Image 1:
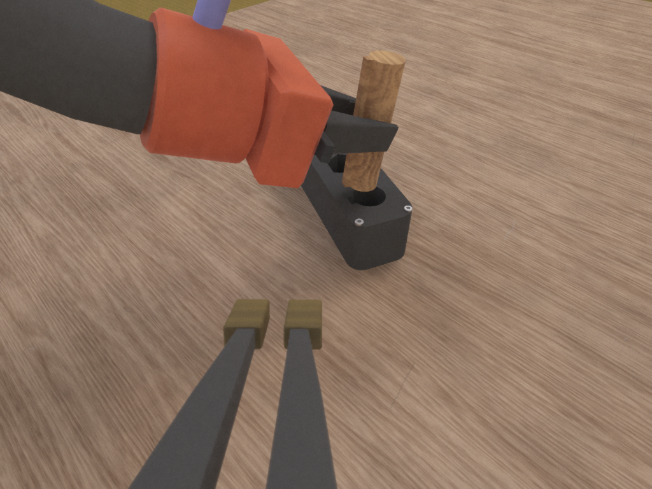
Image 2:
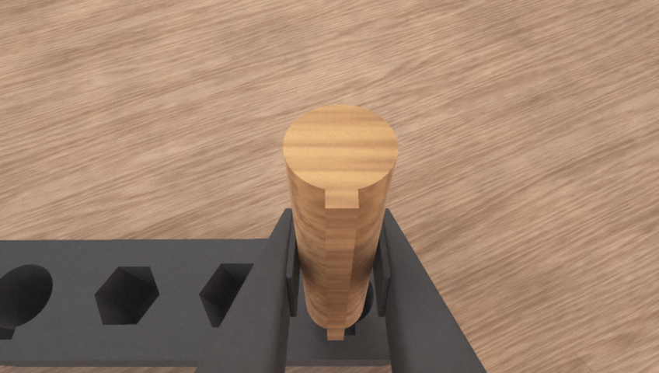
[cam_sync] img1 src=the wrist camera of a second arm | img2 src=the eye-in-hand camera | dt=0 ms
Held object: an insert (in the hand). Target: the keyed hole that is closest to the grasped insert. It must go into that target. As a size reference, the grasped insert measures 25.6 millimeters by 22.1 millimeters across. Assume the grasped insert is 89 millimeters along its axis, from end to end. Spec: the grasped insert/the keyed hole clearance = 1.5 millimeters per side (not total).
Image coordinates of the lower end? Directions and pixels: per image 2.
[335, 300]

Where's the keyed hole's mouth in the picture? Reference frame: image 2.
[343, 293]

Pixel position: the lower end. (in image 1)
[361, 182]

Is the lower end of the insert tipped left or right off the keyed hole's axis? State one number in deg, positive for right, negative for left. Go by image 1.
-7

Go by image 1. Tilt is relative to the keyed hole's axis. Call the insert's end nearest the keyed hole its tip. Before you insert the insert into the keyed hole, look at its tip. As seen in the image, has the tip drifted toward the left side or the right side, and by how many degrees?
The left side, 7 degrees

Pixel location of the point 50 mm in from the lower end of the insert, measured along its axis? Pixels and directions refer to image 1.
[374, 119]

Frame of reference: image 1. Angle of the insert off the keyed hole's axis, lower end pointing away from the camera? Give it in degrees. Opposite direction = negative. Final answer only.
-3

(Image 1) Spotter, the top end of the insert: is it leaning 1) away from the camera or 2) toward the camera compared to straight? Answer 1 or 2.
1

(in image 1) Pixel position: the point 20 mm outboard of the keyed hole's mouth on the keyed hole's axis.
[370, 173]

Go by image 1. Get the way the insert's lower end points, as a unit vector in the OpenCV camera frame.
[-0.11, 0.73, 0.68]

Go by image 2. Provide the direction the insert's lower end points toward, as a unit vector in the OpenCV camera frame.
[0.00, 0.58, 0.81]

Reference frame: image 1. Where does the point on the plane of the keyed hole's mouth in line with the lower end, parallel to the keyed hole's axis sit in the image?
[360, 194]

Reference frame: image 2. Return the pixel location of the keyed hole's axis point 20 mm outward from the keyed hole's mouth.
[344, 281]

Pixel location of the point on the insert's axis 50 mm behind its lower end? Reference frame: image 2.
[337, 239]

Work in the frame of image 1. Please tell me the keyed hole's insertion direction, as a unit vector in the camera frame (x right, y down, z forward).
[0.01, 0.71, 0.71]

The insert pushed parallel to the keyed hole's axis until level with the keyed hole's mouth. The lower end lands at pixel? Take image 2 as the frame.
[335, 306]

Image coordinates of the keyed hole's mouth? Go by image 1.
[368, 195]
